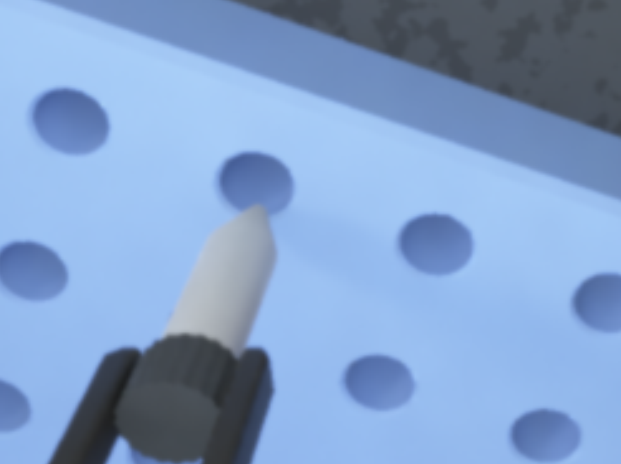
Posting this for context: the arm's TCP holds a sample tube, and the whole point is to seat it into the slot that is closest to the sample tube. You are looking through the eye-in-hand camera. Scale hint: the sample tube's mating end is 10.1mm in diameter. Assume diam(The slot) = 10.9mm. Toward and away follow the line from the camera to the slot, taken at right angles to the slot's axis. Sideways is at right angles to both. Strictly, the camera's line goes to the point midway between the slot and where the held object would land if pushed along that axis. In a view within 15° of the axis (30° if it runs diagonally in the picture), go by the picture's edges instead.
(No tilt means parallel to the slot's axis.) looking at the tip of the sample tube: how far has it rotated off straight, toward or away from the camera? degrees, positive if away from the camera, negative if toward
-2°
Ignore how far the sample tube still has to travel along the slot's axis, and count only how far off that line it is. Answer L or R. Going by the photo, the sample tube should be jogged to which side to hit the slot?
L
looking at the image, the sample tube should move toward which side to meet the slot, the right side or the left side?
the left side
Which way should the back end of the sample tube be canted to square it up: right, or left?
It should be canted left.
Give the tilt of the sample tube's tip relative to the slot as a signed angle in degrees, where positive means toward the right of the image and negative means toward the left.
-3°
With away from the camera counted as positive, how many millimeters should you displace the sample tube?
-3.5 mm
